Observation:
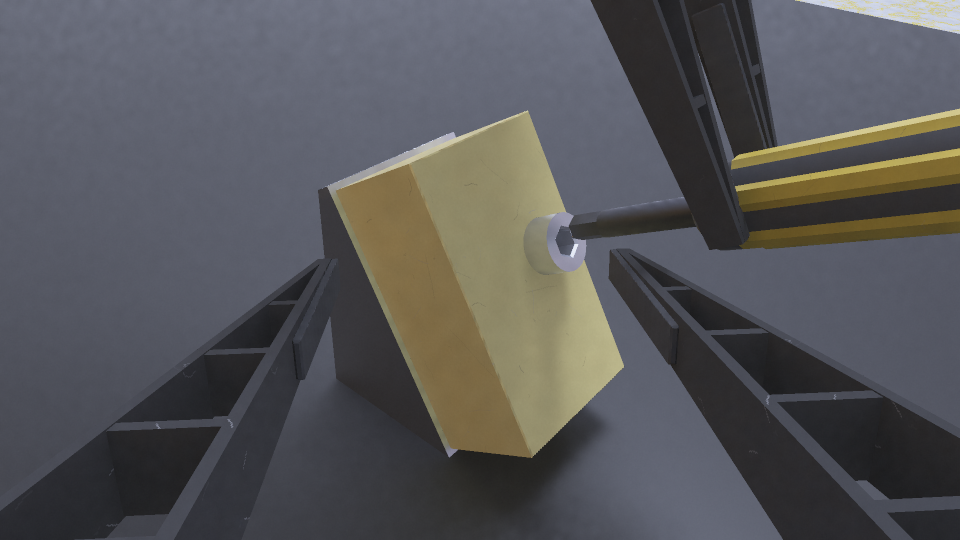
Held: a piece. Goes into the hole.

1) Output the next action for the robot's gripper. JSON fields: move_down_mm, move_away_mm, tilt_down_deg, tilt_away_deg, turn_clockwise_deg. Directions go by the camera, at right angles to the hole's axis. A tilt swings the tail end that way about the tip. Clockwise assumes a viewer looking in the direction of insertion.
{"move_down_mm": 3.0, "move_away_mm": 0.5, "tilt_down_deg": -2, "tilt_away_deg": 7, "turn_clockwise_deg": -1}
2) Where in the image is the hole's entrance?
(567, 241)
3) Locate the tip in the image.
(577, 227)
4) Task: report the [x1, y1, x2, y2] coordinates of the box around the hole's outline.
[557, 228, 576, 255]
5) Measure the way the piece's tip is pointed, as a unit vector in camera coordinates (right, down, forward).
[-0.58, 0.05, 0.81]
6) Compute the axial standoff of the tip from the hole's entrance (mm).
4.5 mm
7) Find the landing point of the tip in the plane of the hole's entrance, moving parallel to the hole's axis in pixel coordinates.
(563, 230)
